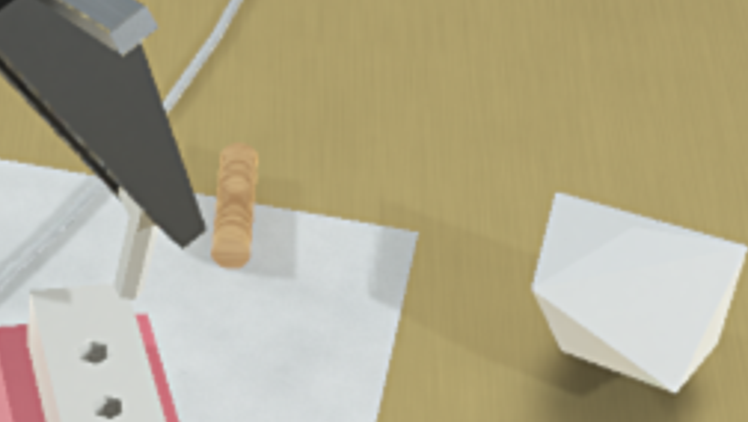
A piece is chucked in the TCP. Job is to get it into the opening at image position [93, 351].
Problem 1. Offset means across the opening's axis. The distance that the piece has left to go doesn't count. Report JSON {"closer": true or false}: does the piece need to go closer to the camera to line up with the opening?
{"closer": true}
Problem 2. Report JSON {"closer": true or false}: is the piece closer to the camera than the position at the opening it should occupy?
{"closer": false}
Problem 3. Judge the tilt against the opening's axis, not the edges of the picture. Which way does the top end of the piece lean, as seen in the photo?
Right
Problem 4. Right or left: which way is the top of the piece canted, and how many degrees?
Right, 5 degrees
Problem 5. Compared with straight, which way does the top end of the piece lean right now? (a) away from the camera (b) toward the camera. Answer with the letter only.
b
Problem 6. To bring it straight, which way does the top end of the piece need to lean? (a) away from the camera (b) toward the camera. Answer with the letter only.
a
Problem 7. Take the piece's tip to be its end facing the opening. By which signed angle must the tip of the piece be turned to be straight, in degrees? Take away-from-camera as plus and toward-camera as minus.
-21°
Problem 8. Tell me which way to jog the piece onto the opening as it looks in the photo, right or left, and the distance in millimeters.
Left, 7.3 millimeters
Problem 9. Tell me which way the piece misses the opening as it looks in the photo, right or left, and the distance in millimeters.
Right, 7.3 millimeters
